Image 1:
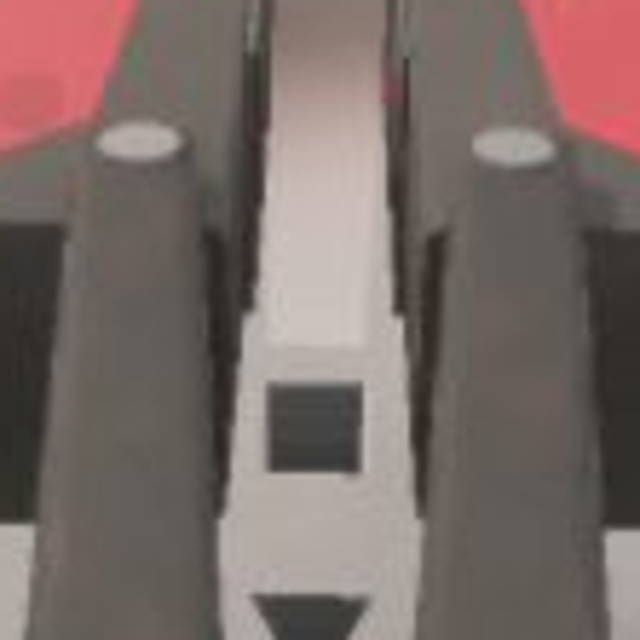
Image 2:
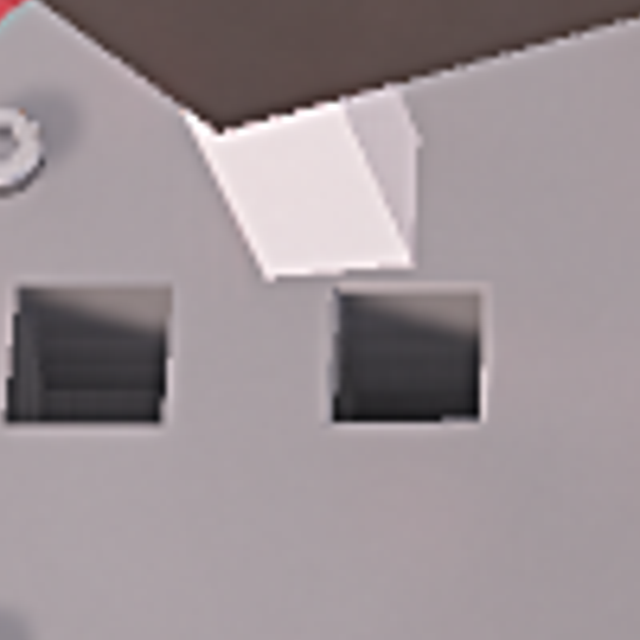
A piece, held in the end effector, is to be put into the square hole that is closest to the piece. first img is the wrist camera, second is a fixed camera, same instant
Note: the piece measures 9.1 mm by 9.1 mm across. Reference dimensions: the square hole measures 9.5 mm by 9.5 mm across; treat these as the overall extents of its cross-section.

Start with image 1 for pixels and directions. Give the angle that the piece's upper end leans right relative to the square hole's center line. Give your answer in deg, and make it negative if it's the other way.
+1
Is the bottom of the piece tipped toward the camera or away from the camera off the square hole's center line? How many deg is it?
toward, 10 deg
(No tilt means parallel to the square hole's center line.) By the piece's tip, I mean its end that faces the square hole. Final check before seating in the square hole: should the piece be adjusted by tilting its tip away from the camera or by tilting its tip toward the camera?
It should be adjusted by tilting its tip 10° away from the camera.
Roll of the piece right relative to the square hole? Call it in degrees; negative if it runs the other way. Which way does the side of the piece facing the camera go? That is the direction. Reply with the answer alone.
0
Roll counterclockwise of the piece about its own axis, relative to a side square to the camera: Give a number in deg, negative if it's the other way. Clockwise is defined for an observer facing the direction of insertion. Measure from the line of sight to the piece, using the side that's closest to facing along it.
+1
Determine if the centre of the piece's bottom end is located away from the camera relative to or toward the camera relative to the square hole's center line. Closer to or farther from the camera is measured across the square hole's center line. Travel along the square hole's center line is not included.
away
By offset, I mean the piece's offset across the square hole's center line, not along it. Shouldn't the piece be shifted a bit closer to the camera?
Yes
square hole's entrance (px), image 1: [315, 427]
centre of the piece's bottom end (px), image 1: [315, 307]
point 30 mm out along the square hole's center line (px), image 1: [316, 275]
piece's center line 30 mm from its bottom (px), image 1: [325, 83]
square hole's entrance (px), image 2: [408, 351]
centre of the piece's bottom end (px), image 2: [344, 208]
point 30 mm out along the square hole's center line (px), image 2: [379, 116]
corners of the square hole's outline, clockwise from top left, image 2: [339, 288], [483, 286], [479, 417], [332, 418]
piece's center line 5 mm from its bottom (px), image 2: [325, 167]
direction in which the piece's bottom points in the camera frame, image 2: [0.15, 0.60, 0.79]
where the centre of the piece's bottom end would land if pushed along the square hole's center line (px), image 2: [364, 353]
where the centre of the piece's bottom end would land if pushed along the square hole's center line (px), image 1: [314, 401]
